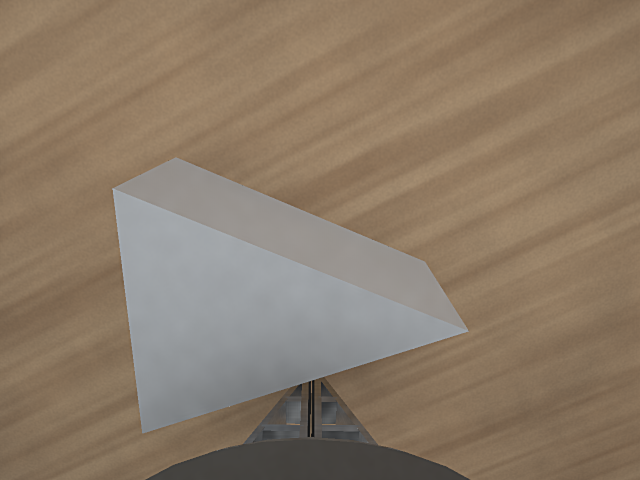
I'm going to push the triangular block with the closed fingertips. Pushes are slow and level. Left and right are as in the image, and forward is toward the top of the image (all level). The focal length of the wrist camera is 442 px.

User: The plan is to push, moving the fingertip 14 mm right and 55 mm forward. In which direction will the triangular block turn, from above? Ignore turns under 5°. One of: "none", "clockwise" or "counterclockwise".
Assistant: counterclockwise

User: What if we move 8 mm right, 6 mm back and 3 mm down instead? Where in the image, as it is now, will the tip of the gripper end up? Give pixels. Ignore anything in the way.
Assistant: [338, 393]

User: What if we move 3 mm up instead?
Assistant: [311, 389]

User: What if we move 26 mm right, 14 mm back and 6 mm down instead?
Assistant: [394, 406]
